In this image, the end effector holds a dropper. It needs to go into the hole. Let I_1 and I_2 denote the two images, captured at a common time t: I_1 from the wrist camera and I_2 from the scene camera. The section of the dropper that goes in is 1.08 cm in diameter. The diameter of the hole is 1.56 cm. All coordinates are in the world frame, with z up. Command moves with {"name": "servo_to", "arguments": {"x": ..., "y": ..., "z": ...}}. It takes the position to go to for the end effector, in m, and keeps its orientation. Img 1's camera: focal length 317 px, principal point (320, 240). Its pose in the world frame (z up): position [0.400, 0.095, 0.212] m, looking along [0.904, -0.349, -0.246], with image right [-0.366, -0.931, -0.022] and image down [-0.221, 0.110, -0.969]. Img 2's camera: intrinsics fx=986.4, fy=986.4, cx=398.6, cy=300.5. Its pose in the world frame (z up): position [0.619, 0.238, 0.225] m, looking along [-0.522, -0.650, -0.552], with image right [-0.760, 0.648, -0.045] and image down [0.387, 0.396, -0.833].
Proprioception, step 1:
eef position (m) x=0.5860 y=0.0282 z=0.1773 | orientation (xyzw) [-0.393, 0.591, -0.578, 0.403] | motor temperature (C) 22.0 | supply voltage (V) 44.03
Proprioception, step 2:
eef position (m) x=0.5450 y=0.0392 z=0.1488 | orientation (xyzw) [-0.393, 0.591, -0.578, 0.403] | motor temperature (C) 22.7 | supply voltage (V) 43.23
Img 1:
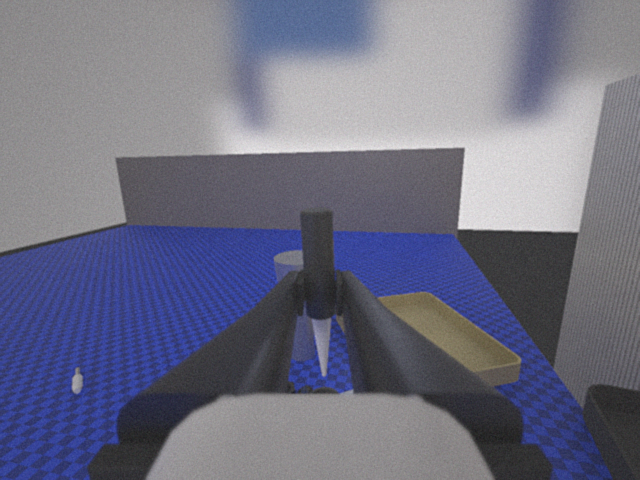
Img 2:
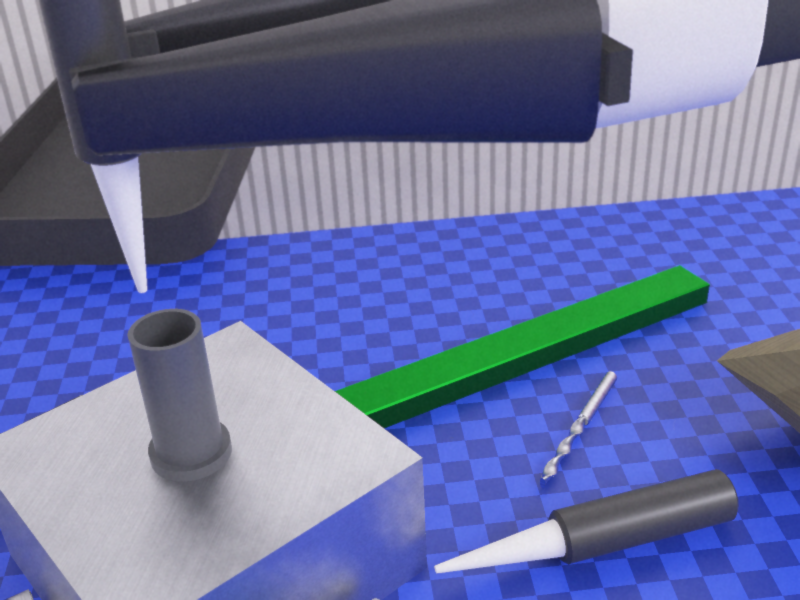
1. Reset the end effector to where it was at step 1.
{"name": "servo_to", "arguments": {"x": 0.5860, "y": 0.0282, "z": 0.1773}}
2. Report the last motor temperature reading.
22.7 C
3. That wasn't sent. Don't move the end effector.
{"name": "servo_to", "arguments": {"x": 0.5450, "y": 0.0392, "z": 0.1488}}
